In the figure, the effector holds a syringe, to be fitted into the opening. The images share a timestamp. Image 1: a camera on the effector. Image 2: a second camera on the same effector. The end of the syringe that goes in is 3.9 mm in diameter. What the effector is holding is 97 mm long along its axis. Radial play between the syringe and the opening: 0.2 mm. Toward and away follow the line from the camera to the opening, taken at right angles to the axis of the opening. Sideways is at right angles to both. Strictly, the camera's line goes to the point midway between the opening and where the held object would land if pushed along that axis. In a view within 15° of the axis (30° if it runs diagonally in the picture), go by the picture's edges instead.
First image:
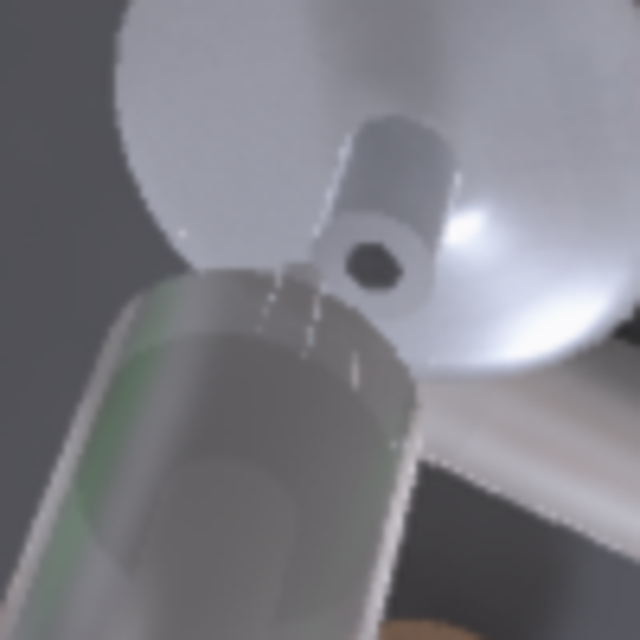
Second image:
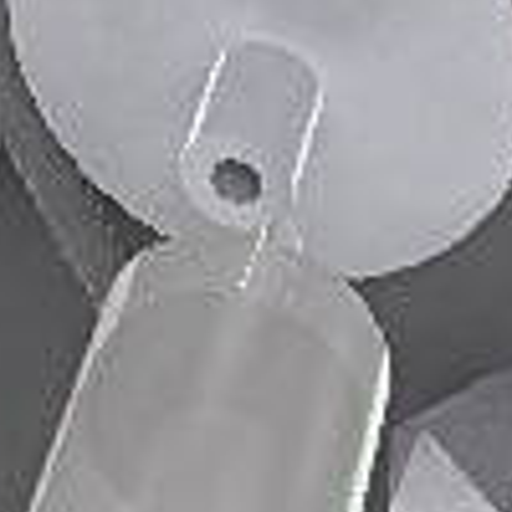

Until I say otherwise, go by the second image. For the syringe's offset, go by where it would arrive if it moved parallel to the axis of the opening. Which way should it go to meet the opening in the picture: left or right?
Left
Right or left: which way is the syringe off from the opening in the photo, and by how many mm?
Right, 5 mm
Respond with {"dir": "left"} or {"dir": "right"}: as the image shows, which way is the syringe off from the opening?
{"dir": "right"}
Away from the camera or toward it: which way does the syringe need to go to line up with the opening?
toward
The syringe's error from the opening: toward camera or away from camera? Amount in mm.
Away from camera, 1 mm.
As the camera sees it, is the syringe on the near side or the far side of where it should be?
the far side
